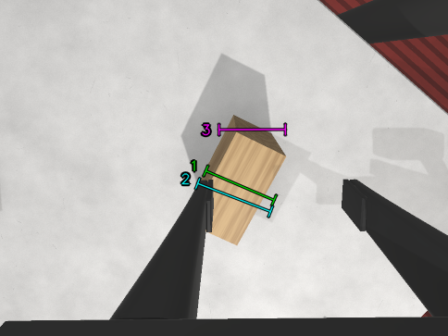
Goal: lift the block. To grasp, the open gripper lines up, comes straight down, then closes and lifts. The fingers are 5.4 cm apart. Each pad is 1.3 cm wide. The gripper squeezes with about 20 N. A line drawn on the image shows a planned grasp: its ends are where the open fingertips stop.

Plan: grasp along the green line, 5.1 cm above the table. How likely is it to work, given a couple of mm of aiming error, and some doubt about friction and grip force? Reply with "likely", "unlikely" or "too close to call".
likely
